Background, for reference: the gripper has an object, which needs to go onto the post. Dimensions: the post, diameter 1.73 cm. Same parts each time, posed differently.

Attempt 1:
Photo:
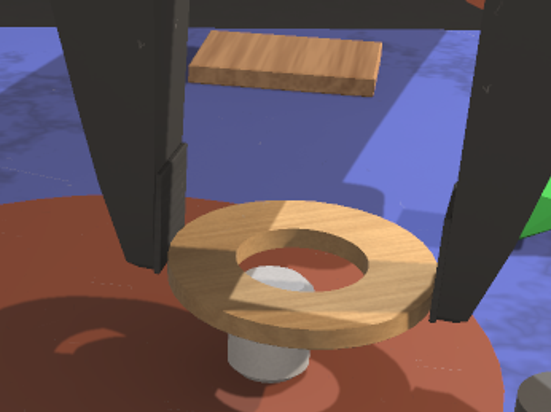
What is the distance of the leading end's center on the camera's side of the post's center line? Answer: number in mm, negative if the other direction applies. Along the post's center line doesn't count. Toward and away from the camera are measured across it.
1
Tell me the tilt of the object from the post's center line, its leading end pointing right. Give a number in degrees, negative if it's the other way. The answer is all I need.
-1
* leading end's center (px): (300, 278)
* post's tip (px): (272, 280)

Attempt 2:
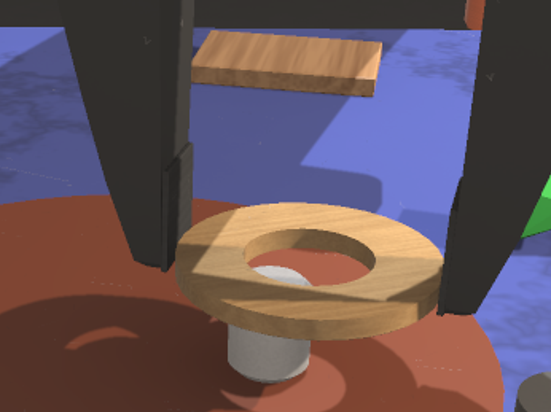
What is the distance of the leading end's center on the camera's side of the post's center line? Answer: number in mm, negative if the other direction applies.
0
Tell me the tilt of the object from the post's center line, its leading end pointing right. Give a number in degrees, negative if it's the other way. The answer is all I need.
0
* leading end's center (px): (307, 275)
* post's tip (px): (272, 280)

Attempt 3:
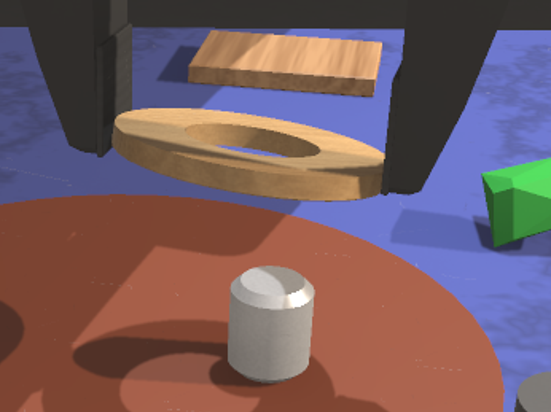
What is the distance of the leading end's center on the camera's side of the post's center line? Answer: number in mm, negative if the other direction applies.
1
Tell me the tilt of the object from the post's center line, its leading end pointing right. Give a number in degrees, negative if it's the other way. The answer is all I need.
-7
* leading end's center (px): (248, 162)
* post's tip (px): (272, 280)

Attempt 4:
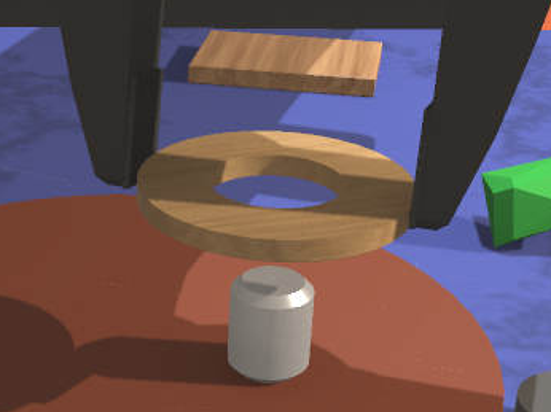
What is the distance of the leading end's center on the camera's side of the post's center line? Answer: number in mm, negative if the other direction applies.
3
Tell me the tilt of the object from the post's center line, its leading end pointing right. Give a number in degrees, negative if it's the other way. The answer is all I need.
0
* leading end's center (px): (274, 201)
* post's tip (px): (272, 280)

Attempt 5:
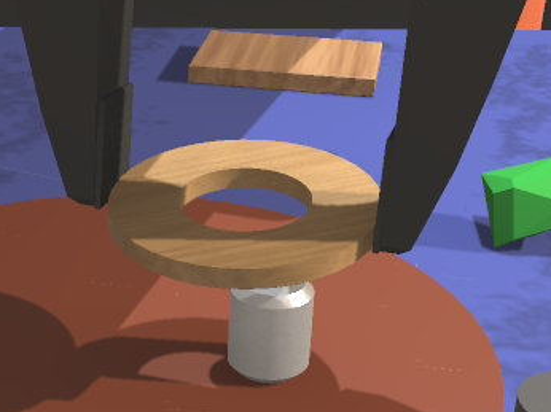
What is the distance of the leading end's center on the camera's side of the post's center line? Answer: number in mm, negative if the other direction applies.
1
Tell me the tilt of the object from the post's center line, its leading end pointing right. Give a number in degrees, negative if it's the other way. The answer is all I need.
2
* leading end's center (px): (244, 218)
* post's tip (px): (272, 280)

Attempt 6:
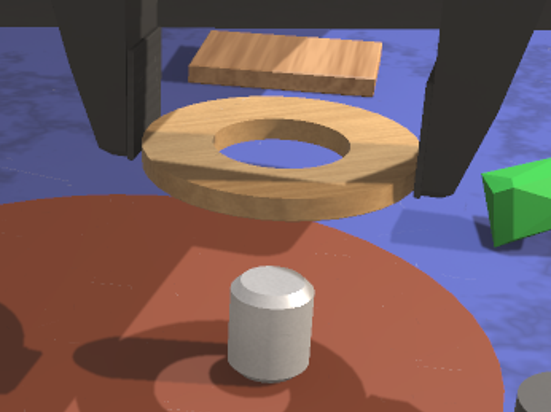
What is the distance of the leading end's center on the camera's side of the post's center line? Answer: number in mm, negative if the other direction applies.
0
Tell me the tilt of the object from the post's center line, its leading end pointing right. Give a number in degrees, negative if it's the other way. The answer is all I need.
0
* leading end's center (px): (280, 164)
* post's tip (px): (272, 280)

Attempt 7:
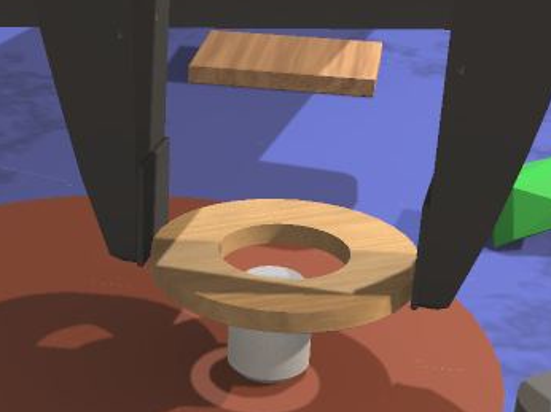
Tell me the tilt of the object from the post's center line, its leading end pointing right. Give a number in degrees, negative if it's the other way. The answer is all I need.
0
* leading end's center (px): (283, 270)
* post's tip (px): (272, 280)

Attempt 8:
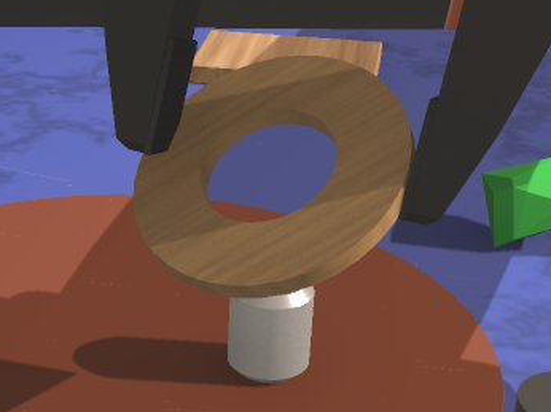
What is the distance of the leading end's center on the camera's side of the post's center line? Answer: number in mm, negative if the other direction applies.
7
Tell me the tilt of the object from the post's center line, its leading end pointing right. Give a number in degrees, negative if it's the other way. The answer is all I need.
18
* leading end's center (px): (273, 178)
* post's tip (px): (272, 280)
